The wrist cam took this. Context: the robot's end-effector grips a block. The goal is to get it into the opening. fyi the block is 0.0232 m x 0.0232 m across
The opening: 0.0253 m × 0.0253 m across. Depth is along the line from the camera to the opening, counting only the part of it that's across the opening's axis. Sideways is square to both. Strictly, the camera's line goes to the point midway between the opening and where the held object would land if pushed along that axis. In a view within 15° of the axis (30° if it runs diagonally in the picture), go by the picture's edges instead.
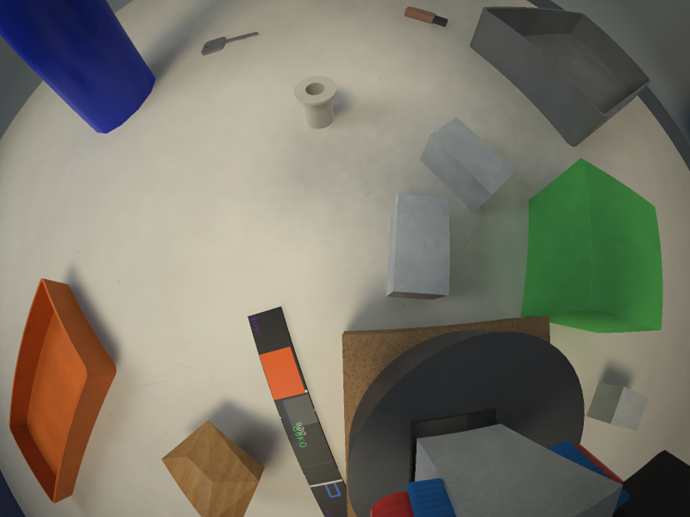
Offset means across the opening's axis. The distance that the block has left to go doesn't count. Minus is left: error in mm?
-2 mm
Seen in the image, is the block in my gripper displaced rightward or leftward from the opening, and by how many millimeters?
Leftward, 2 mm
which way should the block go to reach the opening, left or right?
right
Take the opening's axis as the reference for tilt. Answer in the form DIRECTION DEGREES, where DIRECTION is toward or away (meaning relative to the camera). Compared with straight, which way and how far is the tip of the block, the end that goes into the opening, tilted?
away 2
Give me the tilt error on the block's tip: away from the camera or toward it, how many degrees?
Away from the camera, 2°
